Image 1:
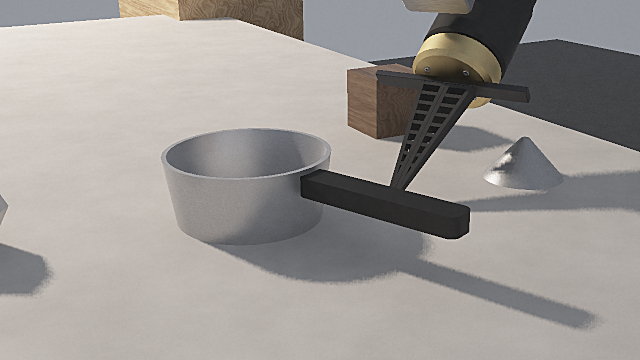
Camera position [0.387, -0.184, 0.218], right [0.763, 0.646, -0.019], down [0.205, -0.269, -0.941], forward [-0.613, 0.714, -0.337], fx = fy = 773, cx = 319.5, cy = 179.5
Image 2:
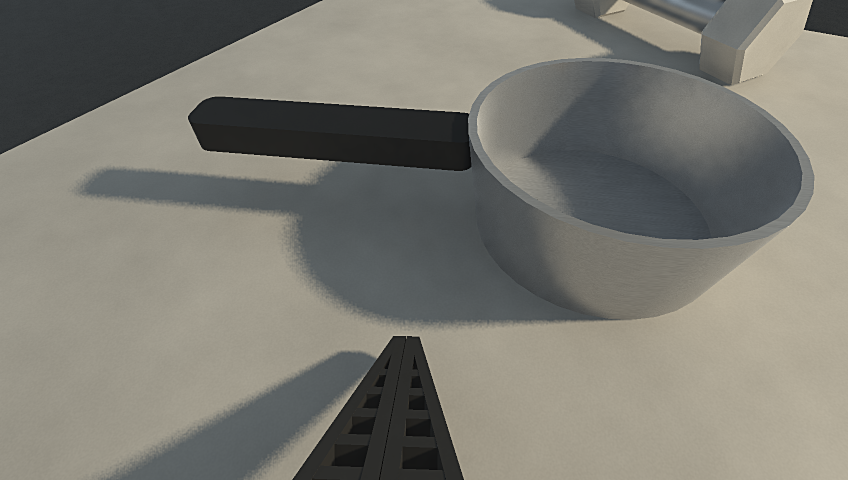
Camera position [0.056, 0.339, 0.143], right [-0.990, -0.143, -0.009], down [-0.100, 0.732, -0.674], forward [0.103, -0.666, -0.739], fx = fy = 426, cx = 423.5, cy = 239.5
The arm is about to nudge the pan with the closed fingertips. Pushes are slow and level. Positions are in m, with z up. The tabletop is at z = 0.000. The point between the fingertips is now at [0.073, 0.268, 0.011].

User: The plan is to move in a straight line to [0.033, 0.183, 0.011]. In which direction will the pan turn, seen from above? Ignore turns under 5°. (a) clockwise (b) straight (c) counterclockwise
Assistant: a
